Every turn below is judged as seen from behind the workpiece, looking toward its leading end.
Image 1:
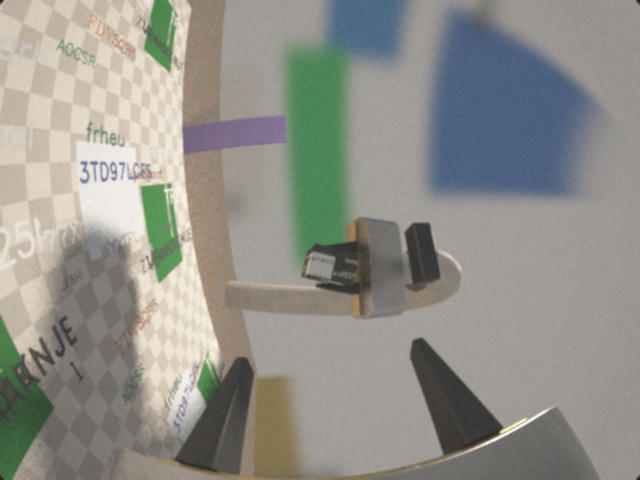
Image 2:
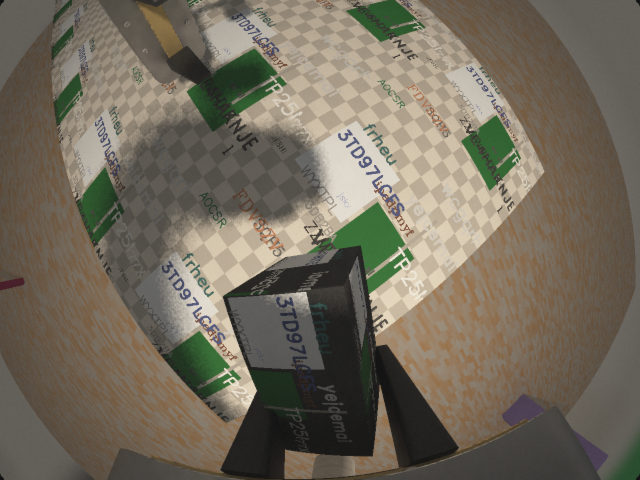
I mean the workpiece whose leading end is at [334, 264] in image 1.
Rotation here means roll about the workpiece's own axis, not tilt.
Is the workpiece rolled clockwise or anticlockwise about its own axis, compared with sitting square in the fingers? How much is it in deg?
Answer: anticlockwise, 14°
